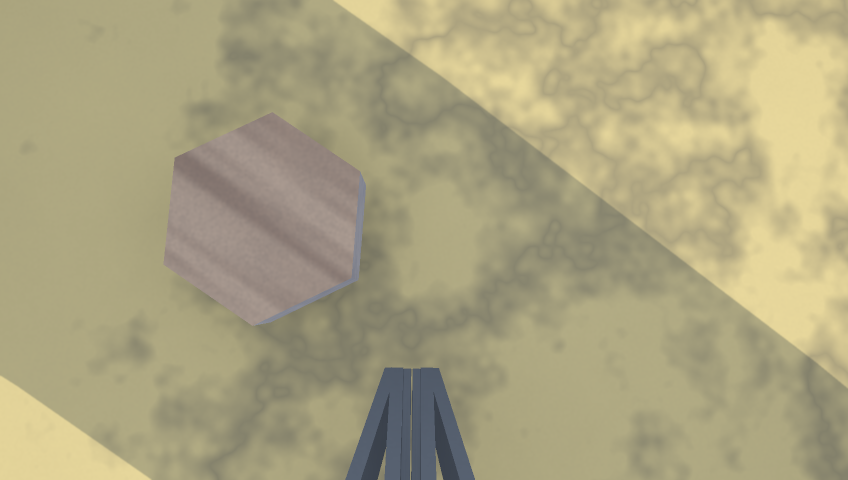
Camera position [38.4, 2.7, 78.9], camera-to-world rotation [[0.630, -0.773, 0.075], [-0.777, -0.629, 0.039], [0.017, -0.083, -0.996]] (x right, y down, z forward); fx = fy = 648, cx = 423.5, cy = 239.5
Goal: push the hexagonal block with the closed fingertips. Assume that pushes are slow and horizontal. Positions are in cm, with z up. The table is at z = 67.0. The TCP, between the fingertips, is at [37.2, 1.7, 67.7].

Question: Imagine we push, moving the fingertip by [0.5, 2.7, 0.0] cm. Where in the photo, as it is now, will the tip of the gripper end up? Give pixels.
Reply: [306, 263]

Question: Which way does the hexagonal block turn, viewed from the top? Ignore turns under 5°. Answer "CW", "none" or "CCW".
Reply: none
